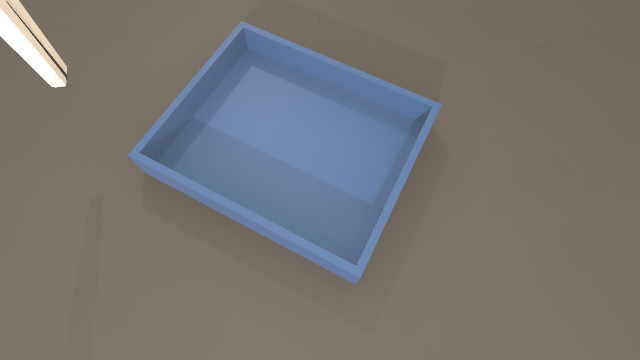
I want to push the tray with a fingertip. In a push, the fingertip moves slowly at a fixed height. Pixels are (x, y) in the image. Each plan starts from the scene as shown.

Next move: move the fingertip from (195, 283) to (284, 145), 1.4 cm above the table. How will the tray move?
It slides along with almost no turn.

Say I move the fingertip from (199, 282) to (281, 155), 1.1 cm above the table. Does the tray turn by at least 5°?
No.

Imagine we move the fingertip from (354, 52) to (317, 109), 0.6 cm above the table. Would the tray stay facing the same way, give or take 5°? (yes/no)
yes

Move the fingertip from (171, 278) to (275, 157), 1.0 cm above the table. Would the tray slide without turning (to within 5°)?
Yes

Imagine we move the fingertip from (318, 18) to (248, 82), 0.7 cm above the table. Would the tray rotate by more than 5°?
Yes.

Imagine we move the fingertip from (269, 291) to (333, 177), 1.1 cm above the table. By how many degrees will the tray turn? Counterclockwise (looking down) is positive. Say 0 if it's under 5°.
21

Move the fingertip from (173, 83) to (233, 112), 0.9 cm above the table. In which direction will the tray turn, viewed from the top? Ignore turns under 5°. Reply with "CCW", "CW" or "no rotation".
no rotation

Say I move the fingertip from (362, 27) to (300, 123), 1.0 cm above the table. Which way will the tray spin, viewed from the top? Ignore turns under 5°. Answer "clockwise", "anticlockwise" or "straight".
straight

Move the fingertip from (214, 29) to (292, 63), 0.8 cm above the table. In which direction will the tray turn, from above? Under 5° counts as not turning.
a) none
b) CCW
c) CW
c

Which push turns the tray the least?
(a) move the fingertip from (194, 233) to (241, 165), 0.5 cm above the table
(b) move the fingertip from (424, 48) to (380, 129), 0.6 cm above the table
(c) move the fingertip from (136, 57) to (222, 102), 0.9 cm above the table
(c)

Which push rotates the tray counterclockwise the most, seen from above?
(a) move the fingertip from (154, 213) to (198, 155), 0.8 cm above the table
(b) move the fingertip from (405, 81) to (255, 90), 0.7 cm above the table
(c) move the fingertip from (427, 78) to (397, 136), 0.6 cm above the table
(b)
